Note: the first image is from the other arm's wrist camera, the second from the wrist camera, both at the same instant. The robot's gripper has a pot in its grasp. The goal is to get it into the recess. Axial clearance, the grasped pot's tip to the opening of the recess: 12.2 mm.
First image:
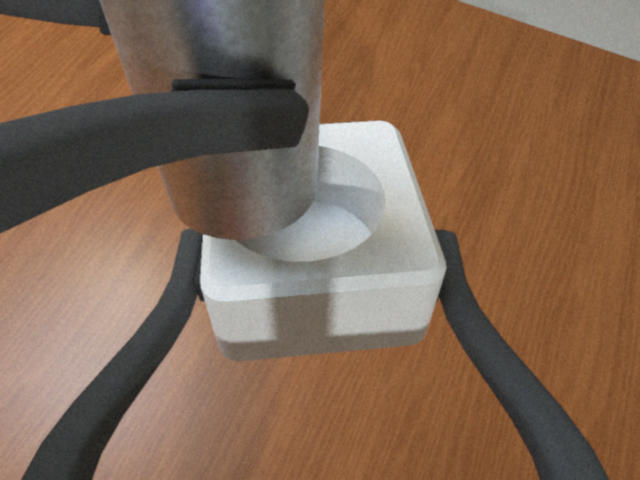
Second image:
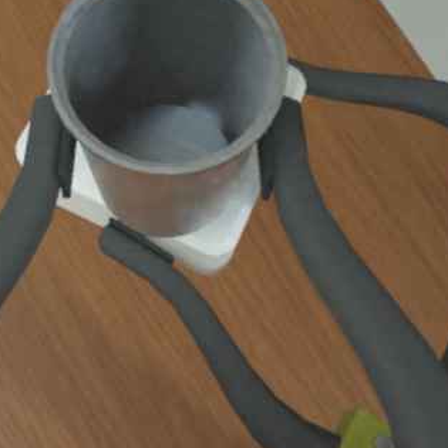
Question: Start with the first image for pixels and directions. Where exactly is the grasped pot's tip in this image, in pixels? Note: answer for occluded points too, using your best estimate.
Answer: (243, 185)
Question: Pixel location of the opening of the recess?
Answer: (301, 196)
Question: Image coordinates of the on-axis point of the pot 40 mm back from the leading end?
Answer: (219, 19)
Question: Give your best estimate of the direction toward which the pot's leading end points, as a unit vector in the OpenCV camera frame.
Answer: [-0.01, 0.66, 0.75]
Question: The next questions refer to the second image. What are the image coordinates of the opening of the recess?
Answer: (164, 126)
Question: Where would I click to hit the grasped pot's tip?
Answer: (166, 167)
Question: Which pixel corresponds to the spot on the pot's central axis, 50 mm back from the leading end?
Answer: (167, 79)
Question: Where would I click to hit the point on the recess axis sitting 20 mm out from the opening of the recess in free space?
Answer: (164, 95)
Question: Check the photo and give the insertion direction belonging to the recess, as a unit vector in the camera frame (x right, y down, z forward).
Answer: [-0.01, 0.39, 0.92]
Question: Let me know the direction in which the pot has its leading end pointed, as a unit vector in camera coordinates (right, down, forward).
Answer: [-0.01, 0.39, 0.92]
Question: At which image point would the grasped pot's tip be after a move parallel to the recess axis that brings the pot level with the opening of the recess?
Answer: (166, 182)
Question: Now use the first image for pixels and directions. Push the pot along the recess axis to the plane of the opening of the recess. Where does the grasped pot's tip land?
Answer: (249, 220)
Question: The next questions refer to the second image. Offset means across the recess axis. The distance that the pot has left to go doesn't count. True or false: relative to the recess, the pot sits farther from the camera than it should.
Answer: False
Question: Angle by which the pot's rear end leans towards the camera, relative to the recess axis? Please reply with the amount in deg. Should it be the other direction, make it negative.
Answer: 0
